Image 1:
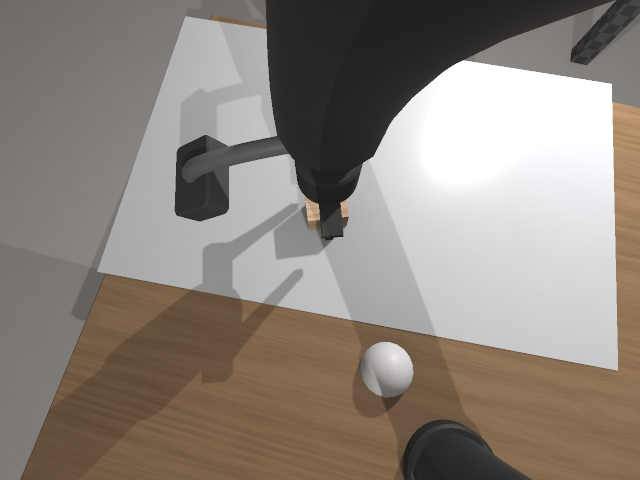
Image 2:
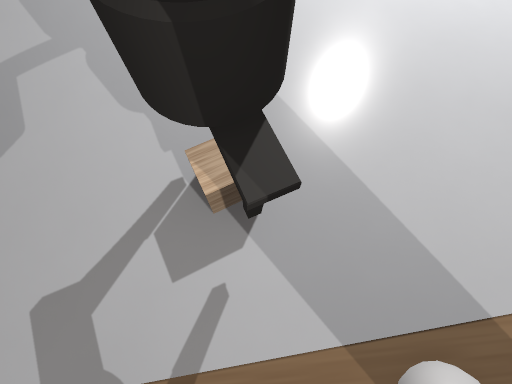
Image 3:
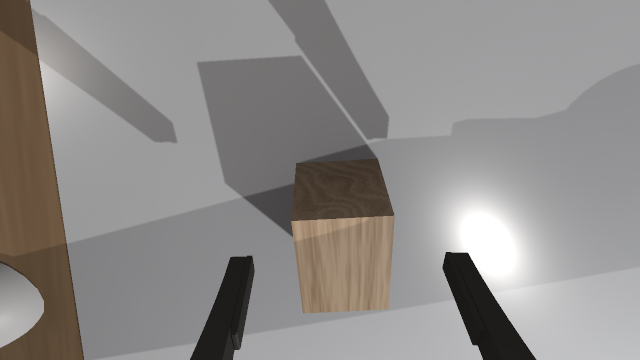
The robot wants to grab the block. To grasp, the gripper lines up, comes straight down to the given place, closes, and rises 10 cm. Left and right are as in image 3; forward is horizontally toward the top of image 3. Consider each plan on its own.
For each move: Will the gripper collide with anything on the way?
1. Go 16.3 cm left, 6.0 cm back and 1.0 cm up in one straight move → Yes.
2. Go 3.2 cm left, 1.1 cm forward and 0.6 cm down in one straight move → Yes.
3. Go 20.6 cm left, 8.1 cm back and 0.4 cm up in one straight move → Yes.
